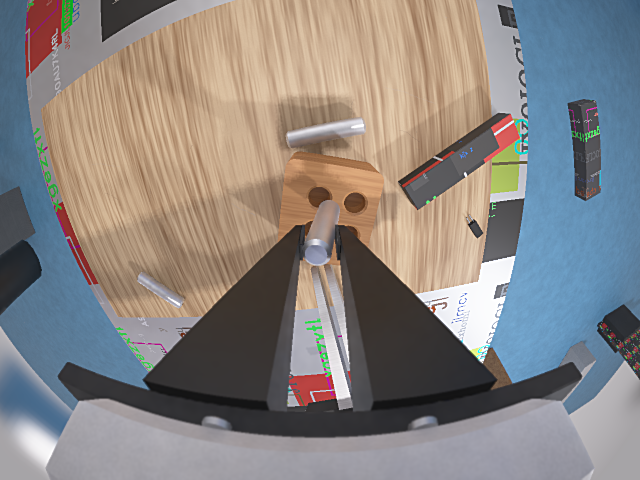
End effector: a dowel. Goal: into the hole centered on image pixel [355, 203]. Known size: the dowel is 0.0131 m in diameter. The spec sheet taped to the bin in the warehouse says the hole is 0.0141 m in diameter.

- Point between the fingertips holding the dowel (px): (320, 231)
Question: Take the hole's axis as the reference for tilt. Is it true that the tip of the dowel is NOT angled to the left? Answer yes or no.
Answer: yes
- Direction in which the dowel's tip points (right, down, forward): [0.13, -0.45, 0.88]
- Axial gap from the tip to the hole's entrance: 7.9 mm
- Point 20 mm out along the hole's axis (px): (359, 214)
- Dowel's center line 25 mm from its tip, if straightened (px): (331, 225)
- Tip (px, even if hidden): (329, 209)
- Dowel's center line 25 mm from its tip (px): (324, 225)
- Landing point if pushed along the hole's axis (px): (329, 205)
